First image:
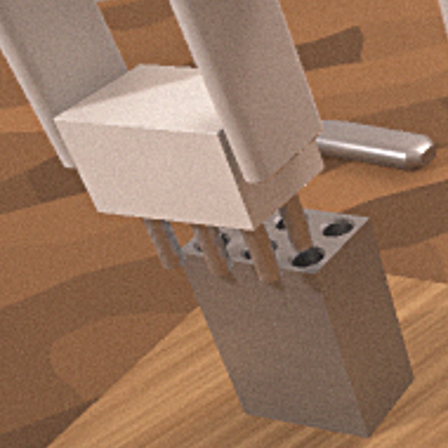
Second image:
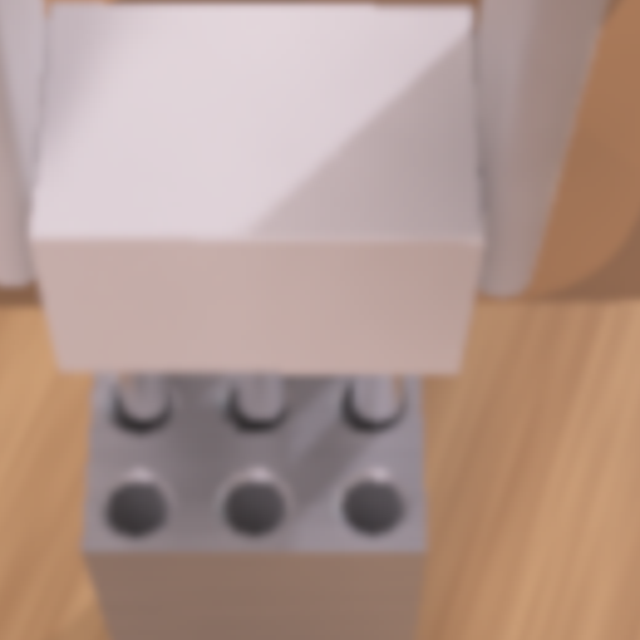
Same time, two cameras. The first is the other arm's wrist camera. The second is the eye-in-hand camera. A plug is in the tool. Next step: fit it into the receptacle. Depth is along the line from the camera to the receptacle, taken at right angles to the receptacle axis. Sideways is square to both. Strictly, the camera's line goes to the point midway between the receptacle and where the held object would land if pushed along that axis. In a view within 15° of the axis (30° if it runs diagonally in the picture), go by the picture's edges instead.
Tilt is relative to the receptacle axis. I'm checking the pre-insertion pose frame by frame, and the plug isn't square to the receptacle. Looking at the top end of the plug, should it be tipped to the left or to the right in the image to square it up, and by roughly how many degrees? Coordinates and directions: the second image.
To the left, about 2°
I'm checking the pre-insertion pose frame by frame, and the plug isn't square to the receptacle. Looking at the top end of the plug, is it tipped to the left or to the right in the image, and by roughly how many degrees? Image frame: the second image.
To the right, about 2°
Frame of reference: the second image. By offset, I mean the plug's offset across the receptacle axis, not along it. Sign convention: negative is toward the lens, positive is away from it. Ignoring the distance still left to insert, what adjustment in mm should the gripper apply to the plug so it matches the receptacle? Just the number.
-11.1
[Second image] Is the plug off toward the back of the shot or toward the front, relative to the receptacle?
Toward the back
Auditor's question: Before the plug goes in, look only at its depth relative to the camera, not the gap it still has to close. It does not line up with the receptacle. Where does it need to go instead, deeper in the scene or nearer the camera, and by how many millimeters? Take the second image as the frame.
Nearer the camera, 11.1 mm
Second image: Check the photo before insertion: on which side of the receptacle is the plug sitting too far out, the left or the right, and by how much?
The right, 1.6 mm
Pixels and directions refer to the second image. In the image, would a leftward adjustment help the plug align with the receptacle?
Yes
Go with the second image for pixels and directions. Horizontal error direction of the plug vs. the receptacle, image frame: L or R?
R
